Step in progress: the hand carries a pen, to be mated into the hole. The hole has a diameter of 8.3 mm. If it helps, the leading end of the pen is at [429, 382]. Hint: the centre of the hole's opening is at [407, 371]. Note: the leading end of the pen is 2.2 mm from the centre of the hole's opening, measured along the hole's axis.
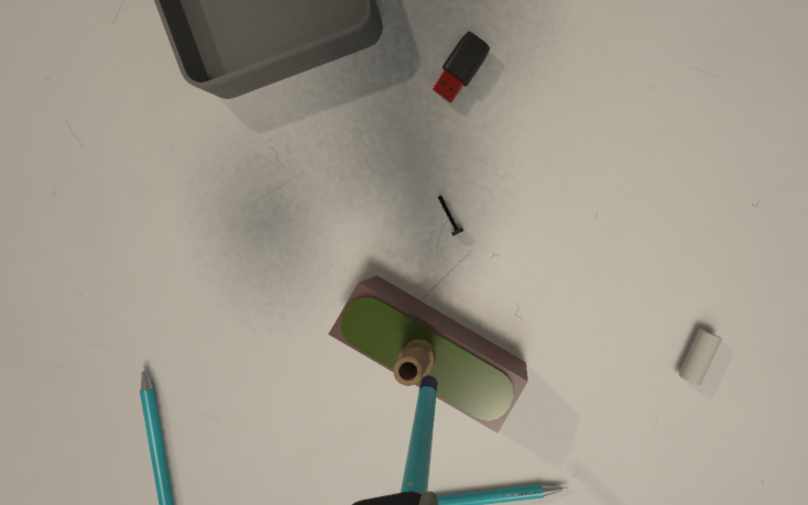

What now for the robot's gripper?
Swing the pen's tail end 5 deg to the left and 9 deg toward the top of the picture, pivoting on its leading end. Shift the pen 9.5 mm to the left and 4.2 mm toward the top of the picture. Then push it straight in.
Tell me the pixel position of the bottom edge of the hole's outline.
[407, 380]
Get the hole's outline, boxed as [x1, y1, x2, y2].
[398, 361, 417, 380]
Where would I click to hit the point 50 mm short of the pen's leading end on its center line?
[419, 452]
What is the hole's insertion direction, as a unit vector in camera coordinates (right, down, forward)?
[0.00, 0.00, 1.00]
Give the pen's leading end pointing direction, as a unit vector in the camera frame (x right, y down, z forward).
[-0.08, -0.16, 0.98]
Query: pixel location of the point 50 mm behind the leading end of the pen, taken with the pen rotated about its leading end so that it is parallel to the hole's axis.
[406, 427]
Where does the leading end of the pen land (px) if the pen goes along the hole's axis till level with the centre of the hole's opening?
[429, 381]
